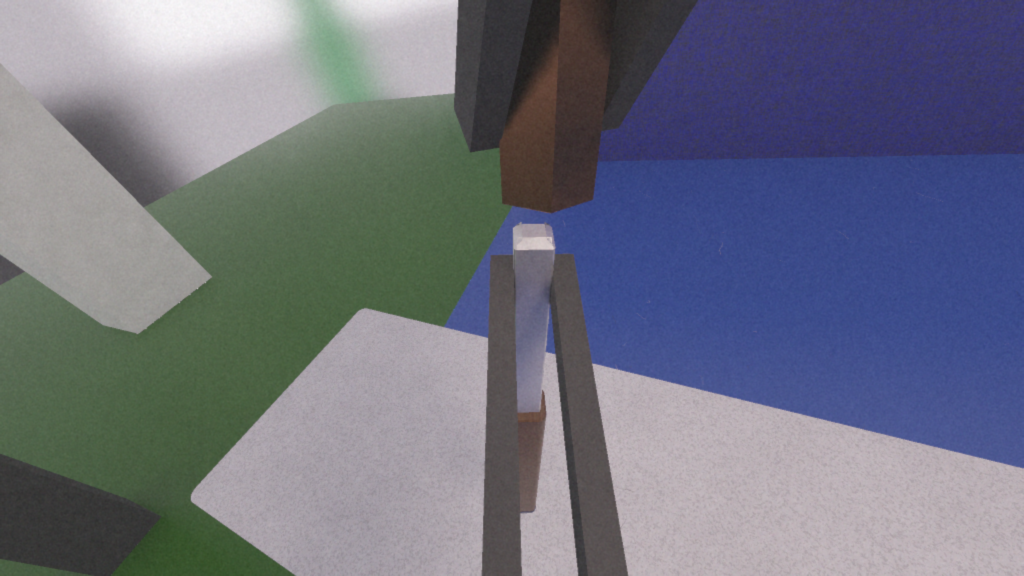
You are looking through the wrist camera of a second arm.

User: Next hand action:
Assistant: Tilt the held hex adapter's tail end 5° toward the camera, pivoting on its leading end. Move the held hex adapter 2.0 mm left. Then push it straight on.
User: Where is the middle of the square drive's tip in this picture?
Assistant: [533, 230]
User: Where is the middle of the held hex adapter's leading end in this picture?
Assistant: [544, 192]
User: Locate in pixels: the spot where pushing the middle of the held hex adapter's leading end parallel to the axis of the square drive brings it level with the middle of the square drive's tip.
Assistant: [542, 230]
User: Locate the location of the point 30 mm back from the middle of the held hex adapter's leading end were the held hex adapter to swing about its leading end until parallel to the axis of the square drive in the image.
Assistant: [555, 16]
